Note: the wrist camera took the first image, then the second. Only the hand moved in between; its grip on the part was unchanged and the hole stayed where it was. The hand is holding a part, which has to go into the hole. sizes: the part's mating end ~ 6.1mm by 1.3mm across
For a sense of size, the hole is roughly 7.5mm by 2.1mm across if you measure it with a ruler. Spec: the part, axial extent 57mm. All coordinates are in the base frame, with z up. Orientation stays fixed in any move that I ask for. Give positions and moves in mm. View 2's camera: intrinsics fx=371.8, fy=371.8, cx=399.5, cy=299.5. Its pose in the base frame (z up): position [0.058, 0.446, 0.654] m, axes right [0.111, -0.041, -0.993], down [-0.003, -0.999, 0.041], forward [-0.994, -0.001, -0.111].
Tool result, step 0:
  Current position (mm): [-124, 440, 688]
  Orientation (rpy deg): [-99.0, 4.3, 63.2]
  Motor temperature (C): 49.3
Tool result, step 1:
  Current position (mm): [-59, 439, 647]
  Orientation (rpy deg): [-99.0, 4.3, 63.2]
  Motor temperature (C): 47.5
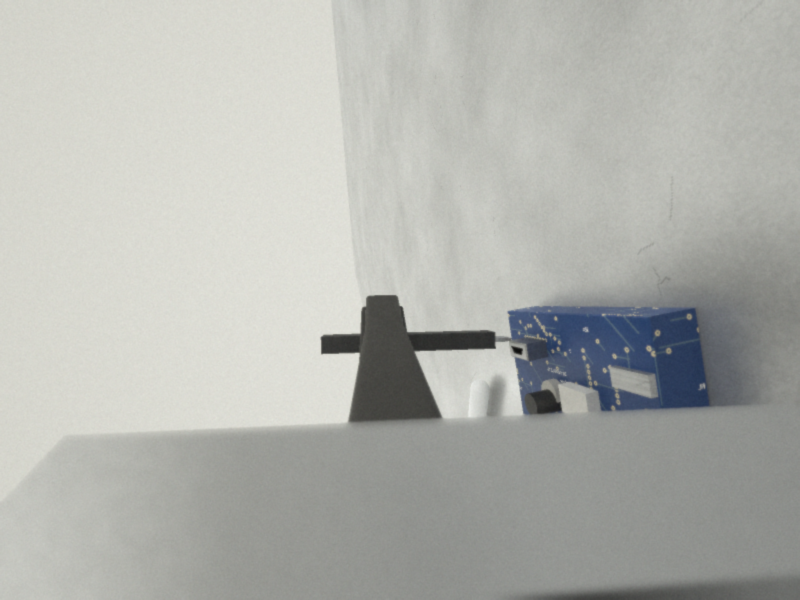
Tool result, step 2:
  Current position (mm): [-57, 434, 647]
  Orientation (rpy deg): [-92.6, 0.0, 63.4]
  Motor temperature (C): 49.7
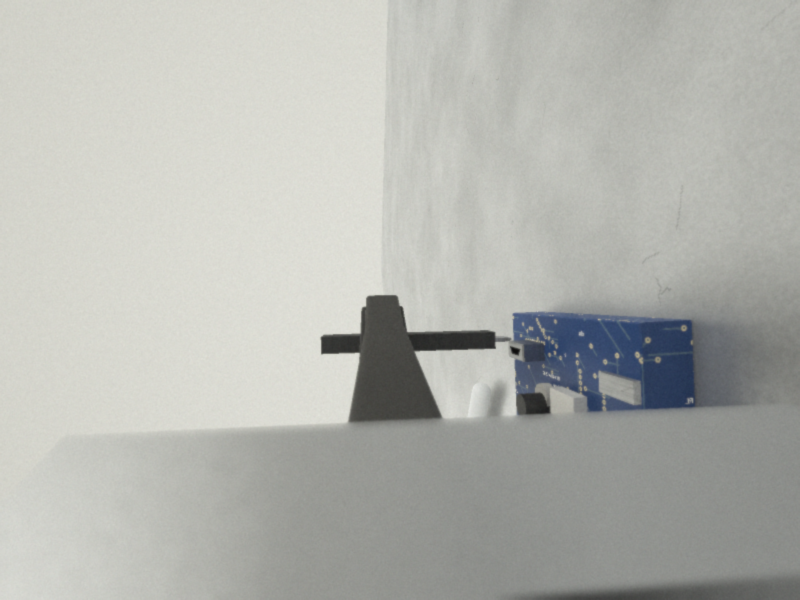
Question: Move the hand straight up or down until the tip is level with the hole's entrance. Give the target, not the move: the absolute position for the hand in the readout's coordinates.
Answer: [-57, 434, 647]
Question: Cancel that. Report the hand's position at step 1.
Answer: [-59, 439, 647]
